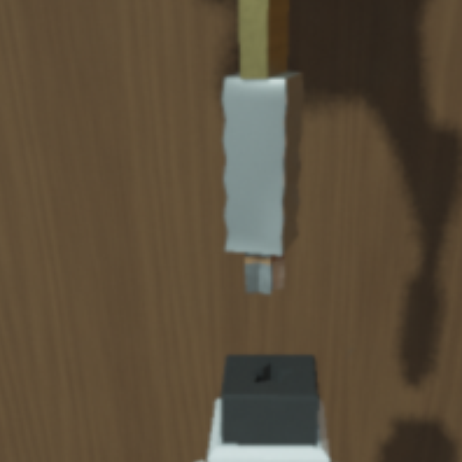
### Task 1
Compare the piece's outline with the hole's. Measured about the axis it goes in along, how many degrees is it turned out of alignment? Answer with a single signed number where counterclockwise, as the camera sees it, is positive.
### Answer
-14 degrees

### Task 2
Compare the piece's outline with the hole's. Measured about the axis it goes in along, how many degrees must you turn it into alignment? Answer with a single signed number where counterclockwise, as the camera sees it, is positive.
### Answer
+14 degrees

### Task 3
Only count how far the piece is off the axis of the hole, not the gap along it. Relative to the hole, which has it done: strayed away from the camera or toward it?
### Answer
away

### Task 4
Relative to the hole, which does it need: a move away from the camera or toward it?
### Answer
toward

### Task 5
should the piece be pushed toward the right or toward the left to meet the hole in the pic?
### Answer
toward the right
